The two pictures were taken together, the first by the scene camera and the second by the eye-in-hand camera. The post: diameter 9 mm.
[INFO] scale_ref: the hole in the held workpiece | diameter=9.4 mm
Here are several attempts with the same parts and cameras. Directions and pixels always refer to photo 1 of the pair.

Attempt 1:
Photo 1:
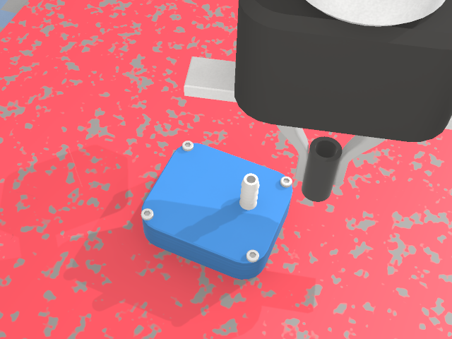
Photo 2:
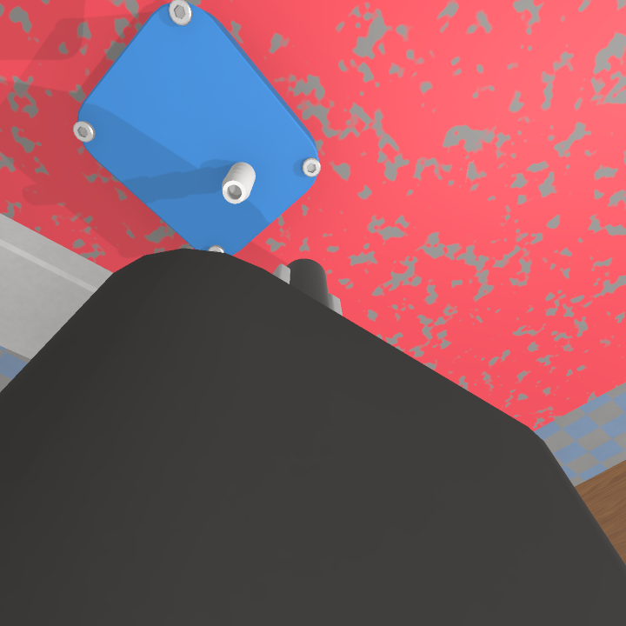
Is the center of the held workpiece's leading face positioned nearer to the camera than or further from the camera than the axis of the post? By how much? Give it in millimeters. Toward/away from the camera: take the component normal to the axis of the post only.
Nearer, 6.1 mm

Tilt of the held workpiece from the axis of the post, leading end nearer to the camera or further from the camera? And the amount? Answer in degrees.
Nearer, 1°

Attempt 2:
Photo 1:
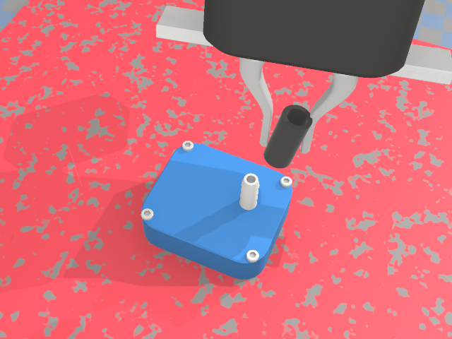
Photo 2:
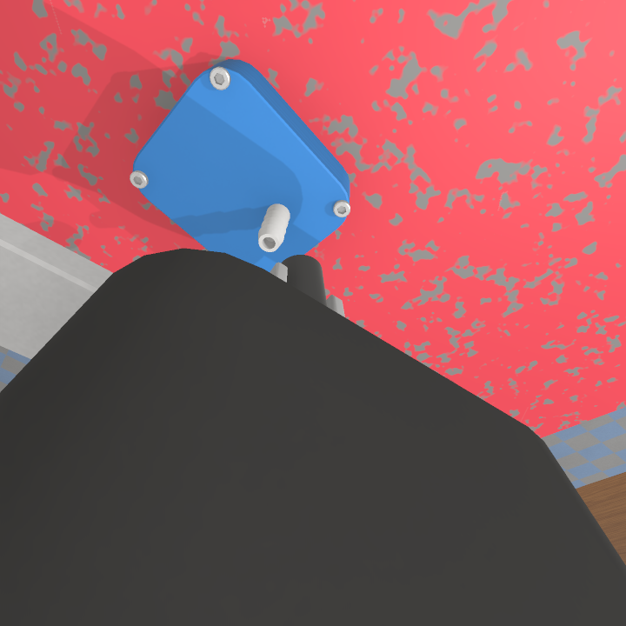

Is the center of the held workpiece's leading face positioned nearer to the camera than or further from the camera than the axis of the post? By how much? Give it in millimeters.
Further, 5.2 mm

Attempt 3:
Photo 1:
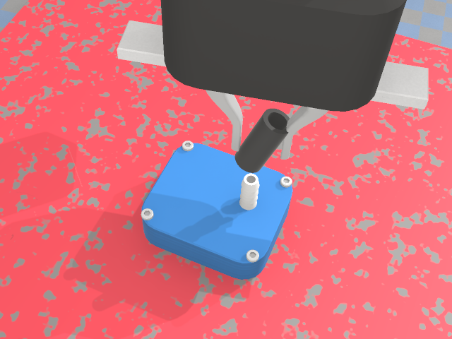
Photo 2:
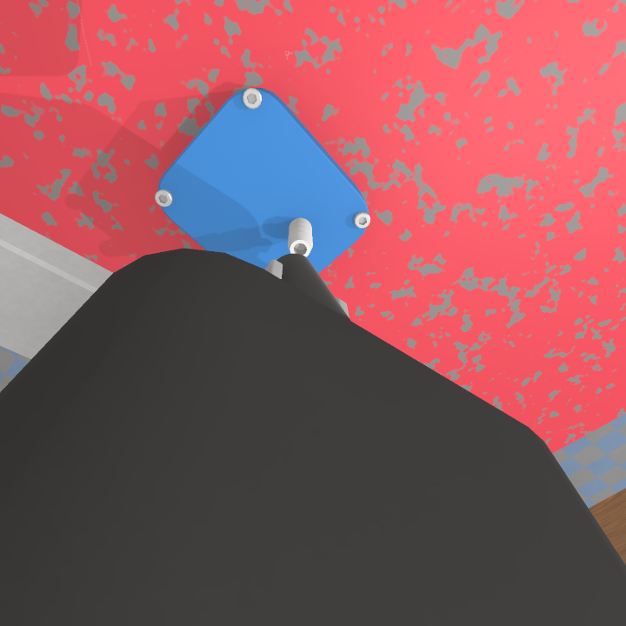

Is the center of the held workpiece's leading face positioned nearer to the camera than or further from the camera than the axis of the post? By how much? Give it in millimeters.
Nearer, 2.0 mm

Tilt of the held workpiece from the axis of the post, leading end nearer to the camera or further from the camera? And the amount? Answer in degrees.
Nearer, 3°

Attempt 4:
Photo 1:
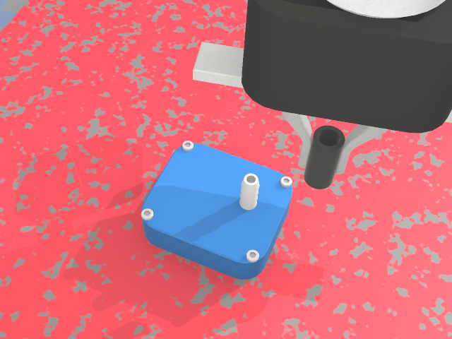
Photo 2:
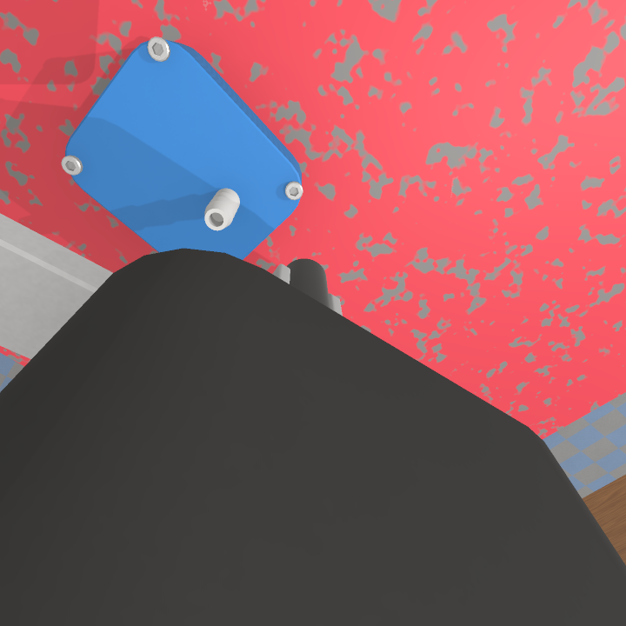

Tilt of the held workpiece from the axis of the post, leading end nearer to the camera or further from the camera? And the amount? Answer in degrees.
0°
